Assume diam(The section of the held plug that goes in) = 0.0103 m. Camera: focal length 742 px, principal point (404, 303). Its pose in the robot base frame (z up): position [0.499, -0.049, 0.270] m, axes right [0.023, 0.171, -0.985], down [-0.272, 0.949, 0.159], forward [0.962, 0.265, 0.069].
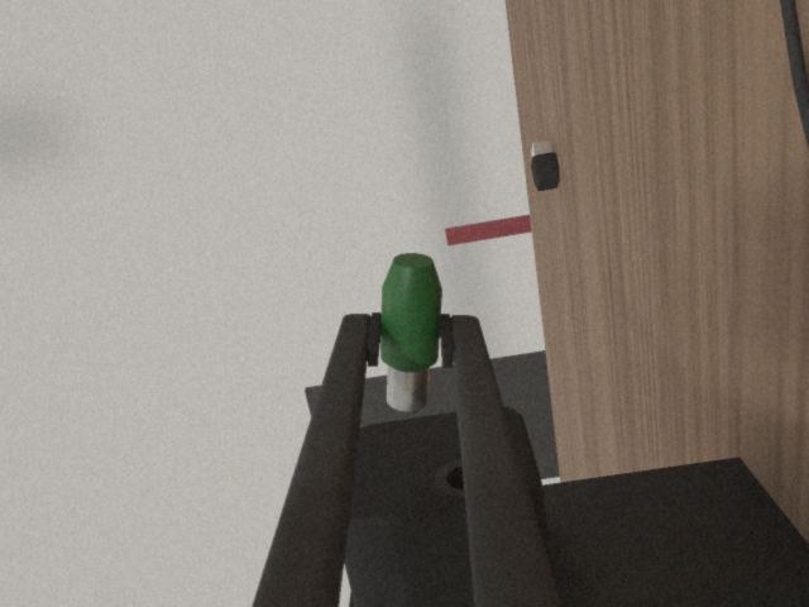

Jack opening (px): (468, 476)
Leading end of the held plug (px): (407, 405)
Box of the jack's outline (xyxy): [446, 464, 491, 489]
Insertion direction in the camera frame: [0.17, 0.93, 0.32]
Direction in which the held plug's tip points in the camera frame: [-0.03, 0.90, 0.42]
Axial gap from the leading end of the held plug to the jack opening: 14.4 mm
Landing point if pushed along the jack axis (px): (416, 455)

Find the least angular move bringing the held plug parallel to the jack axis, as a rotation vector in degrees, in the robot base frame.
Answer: [-12, 1, 6]

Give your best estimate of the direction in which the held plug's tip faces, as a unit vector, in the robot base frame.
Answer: [0.16, 0.97, 0.21]

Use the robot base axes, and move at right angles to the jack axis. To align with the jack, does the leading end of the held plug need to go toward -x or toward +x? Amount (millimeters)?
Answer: -x, 13.1 mm

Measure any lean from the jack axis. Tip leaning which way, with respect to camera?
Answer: Away from the camera.

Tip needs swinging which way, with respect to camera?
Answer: Toward the camera.

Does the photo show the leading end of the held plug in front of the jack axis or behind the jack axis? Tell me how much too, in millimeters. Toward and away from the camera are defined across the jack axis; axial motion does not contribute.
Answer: Behind, 13.9 mm

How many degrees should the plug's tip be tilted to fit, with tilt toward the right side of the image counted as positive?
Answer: 11.5°

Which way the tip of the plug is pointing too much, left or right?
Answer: It points too much to the left.
